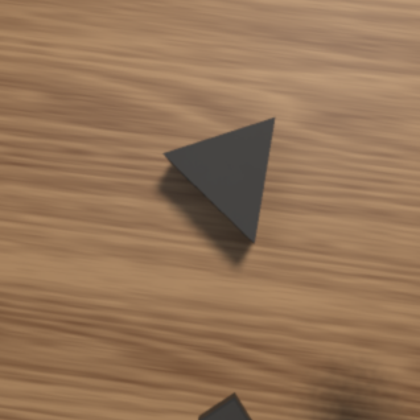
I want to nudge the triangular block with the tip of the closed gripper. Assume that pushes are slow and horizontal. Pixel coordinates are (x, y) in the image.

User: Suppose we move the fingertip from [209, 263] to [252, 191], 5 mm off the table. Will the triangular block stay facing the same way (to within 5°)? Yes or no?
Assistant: No
